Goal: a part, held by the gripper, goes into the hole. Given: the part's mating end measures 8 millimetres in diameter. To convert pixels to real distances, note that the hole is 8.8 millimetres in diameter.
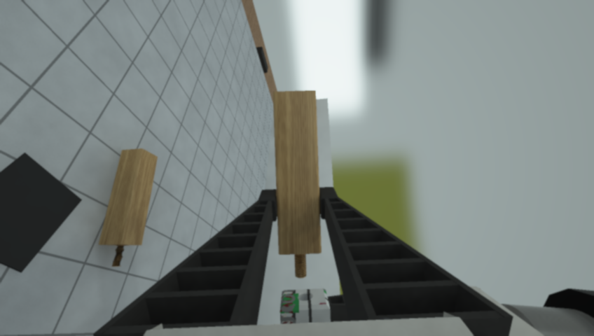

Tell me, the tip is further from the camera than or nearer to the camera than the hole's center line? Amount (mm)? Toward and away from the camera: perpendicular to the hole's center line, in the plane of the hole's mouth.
further, 4.6 mm
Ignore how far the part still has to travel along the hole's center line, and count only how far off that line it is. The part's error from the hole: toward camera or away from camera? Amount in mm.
Away from camera, 4.6 mm.
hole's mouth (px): (304, 296)
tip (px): (300, 275)
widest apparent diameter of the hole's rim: 13 px
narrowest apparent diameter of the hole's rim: 8 px
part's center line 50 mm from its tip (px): (298, 201)
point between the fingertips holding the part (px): (298, 197)
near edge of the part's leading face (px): (300, 278)
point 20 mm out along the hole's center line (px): (303, 266)
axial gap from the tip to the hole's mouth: 11.5 mm
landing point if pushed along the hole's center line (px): (301, 292)
